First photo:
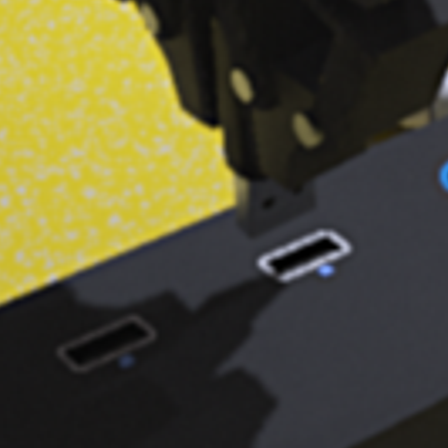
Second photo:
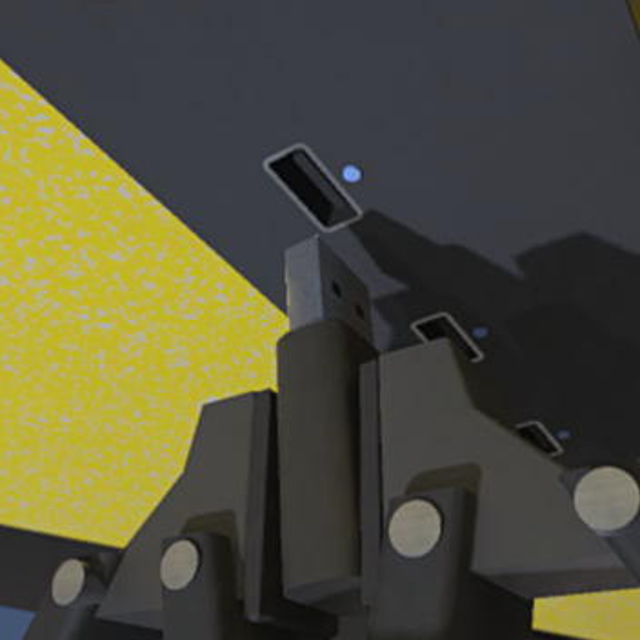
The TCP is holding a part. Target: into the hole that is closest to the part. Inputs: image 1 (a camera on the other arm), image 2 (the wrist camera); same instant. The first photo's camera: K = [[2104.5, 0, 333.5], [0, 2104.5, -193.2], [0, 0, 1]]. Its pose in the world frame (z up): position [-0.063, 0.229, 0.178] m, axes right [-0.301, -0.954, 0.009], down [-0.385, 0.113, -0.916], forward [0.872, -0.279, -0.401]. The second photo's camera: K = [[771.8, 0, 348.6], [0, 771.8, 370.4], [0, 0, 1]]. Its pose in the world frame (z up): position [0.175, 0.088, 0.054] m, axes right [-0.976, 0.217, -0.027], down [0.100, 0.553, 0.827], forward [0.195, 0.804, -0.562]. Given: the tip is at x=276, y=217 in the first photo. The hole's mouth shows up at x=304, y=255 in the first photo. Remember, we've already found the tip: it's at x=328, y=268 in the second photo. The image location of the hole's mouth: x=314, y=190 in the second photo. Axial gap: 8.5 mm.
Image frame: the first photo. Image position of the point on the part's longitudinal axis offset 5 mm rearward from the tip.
x=275, y=191
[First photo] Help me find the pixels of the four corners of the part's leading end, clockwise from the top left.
x=235, y=226, x=300, y=193, x=317, y=209, x=252, y=241
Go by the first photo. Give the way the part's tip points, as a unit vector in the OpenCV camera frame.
[0.04, 0.87, 0.50]
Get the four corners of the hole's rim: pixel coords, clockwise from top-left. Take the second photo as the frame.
x=266, y=163, x=301, y=145, x=359, y=214, x=326, y=229
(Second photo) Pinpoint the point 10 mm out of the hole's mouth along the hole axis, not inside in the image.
x=310, y=251
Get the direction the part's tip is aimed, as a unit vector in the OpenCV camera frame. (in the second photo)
[-0.07, -0.85, 0.51]
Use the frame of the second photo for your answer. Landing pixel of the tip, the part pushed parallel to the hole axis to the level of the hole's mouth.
x=331, y=217
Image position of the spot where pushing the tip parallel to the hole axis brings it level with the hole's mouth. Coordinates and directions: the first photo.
x=276, y=264
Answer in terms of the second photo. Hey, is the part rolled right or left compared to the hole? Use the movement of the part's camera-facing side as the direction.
Right
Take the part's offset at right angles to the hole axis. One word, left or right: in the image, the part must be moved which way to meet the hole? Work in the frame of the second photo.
left
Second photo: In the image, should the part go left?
Yes
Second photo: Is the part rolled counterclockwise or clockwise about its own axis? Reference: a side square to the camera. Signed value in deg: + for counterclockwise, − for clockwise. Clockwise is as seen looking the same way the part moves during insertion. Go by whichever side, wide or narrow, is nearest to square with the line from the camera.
+29.0
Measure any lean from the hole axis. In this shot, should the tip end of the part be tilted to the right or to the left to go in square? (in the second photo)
It should be tilted to the right.
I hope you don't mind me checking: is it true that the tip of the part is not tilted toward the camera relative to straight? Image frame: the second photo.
No
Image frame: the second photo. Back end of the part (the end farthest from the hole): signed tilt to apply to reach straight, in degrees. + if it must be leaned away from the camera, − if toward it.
-2.7°
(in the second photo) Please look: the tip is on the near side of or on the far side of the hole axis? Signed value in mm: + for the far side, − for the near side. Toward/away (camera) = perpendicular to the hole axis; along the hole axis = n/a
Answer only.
+4.3
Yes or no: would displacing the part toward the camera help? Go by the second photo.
Yes
